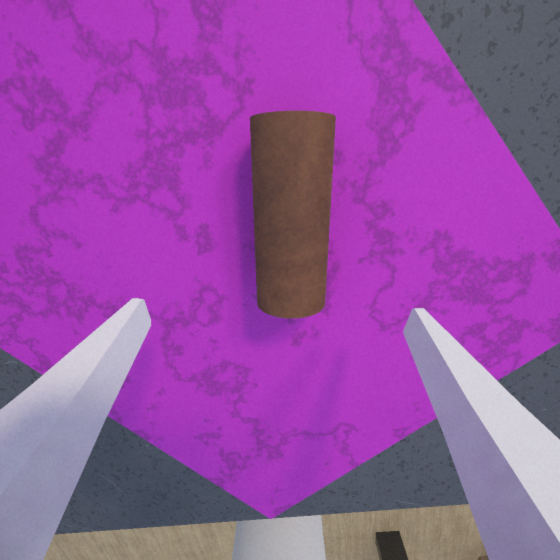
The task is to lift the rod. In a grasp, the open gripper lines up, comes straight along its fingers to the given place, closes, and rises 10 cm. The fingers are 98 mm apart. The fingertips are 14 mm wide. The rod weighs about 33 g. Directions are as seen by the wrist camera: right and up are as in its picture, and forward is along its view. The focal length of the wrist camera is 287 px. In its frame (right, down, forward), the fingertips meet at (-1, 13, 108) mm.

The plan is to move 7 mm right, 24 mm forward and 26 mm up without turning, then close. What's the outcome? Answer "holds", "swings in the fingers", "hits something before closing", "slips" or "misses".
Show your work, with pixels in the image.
Open fingertips: (186, 247) and (399, 255)
Their height above the table: 5 mm
Way in: clear.
The fingers overlap it by 29 mm from their tips.
Width at the pads: 30 mm
Once gripped, the pads press on it head-on.
Weight: about 33 g
Center of mass: (291, 220)
The pads can hold that.
Answer: holds

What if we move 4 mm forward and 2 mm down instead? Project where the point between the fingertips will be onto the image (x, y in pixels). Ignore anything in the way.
(278, 318)
